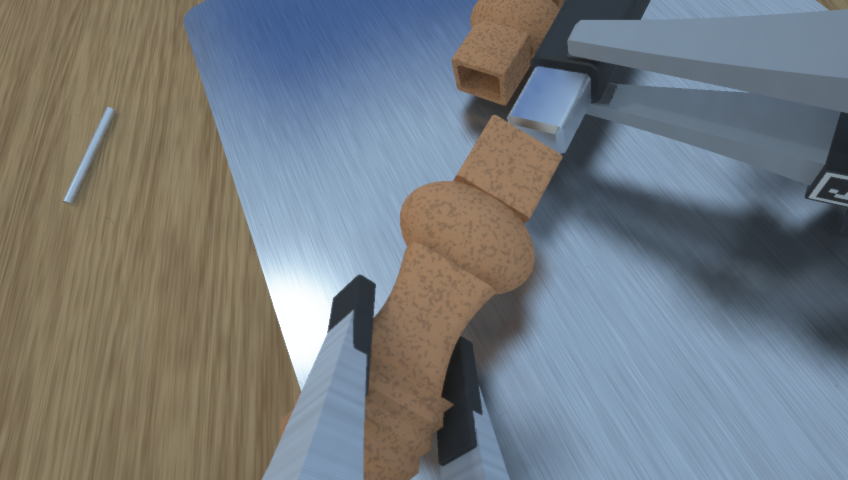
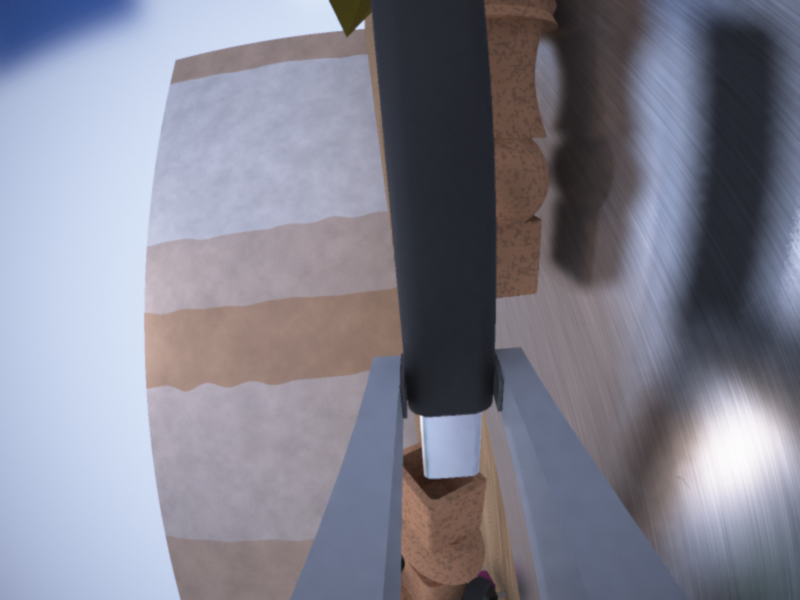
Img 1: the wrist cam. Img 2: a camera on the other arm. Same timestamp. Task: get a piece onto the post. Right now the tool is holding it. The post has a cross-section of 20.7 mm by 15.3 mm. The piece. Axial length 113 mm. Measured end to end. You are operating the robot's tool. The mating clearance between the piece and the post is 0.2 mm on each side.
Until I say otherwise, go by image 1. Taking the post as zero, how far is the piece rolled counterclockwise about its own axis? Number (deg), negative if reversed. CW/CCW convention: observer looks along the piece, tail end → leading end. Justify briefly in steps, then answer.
Across its leading end, its midline runs from (484, 127) to (551, 167)
Matched to the post, that would run from (484, 138) to (554, 157)
So it's rolled about 31° clockwise
=> -31

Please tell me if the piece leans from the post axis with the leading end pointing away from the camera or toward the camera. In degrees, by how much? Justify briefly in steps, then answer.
If it were straight, the piece would be seen about 61° from end-on
It's seen about 60° from end-on
Its tail end leans 61 - 60 = 1° toward the camera, so its leading end points away from the camera
=> 1° away

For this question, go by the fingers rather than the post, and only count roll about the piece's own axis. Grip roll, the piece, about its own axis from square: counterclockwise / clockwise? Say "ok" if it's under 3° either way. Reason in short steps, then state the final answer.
Across its leading end, its midline runs from (484, 127) to (551, 167)
Square in the fingers, that would run from (492, 122) to (541, 171)
So it's rolled about 25° counterclockwise
=> counterclockwise

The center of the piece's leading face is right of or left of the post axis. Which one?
left

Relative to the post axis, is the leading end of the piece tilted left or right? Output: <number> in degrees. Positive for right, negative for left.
+1

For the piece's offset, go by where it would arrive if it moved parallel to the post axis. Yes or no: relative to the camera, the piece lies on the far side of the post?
No

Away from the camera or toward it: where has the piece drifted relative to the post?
Toward it
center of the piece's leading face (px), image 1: (518, 147)
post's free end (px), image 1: (534, 139)
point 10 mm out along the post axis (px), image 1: (521, 162)
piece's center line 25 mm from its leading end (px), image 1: (484, 207)
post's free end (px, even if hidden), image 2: (449, 455)
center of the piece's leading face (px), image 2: (435, 468)
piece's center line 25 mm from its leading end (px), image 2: (435, 514)
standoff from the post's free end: 7.5 mm
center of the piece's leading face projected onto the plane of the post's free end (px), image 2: (434, 452)
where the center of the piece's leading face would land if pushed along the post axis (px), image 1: (527, 130)
